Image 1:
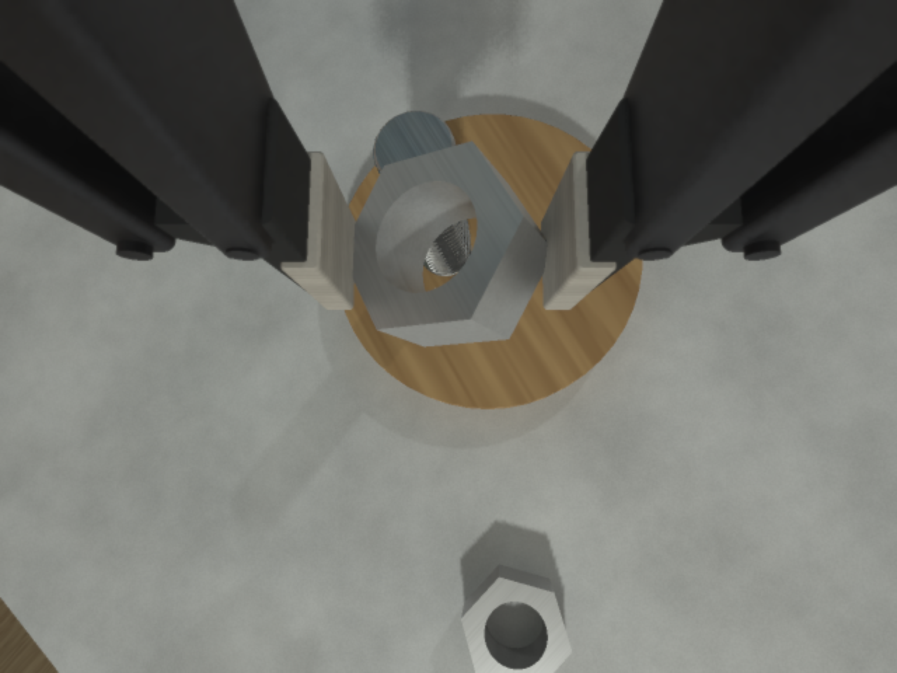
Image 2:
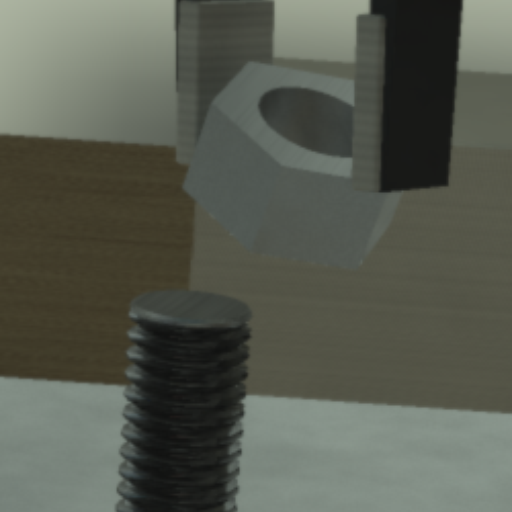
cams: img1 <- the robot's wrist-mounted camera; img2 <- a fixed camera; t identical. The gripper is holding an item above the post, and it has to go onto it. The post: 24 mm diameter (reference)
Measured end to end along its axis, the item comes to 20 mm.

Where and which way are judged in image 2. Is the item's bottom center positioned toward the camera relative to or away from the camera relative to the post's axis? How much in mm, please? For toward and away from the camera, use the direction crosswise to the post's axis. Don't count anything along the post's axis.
Away, 38.0 mm

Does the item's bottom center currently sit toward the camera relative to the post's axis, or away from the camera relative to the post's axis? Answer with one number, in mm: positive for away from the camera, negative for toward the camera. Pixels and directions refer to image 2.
38.0

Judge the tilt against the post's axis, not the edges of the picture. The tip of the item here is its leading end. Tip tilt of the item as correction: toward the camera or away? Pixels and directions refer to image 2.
As correction, the tip should be tilted 19° toward the camera.

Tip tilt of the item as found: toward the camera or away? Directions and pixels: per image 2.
As found, the tip is tilted 19° away from the camera.

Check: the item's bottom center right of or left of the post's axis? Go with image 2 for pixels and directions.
Right

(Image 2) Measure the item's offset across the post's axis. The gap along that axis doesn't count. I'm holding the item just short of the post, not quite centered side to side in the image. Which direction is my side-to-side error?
Rightward.

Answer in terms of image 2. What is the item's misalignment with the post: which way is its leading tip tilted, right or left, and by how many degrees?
Left, 13 degrees

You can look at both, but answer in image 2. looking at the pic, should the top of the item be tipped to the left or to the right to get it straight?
left
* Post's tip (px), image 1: [413, 147]
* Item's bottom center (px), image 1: [466, 266]
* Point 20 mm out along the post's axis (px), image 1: [400, 105]
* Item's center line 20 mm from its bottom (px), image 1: [424, 236]
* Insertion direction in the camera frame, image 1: [0.09, 0.16, 0.98]
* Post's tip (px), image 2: [191, 304]
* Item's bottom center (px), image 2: [286, 207]
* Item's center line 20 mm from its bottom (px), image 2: [318, 123]
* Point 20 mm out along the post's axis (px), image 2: [199, 200]
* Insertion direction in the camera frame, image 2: [-0.07, 0.95, 0.31]
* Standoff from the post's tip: 11.9 mm
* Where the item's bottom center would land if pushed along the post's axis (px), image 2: [281, 265]
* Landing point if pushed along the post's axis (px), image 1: [469, 279]
